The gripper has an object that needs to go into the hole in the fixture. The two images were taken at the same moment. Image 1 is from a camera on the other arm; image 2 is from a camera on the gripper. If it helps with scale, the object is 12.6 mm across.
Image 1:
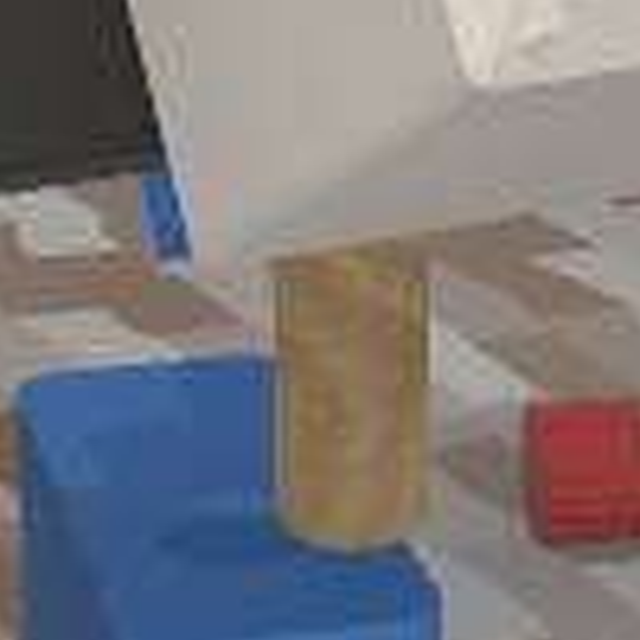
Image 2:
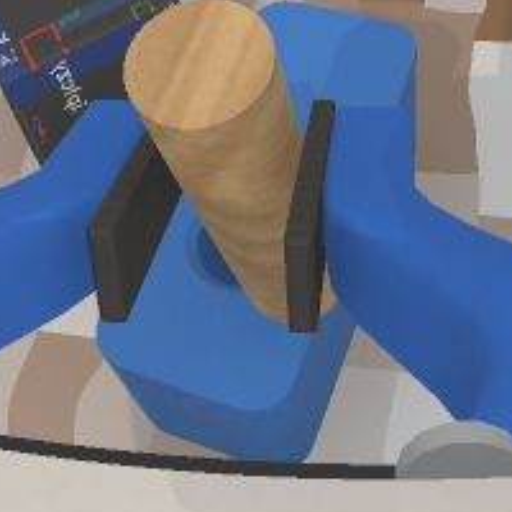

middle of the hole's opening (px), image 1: [237, 528]
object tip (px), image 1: [352, 510]
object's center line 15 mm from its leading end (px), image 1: [351, 349]
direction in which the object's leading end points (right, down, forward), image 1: [-0.01, 0.93, 0.37]
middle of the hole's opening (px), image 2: [243, 238]
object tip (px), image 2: [295, 276]
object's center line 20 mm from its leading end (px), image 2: [264, 211]
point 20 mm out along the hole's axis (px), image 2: [219, 153]
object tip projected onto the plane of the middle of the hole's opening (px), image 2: [296, 284]
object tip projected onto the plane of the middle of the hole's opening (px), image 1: [352, 535]

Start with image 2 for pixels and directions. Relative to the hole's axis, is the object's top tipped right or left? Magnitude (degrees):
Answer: 5.1° left

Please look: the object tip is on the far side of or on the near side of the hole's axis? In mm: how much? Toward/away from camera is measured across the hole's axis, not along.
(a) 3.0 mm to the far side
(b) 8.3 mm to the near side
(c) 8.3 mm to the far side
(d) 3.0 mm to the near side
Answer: b

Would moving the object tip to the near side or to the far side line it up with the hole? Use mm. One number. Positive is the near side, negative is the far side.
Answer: -8.3

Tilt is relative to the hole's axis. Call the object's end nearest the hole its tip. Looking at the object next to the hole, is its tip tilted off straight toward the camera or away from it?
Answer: Its tip is tilted off away from the camera.

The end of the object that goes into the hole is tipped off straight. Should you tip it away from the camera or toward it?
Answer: toward

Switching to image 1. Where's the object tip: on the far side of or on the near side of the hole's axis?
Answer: near side

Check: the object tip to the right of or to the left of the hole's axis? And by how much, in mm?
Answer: 9.6 mm right
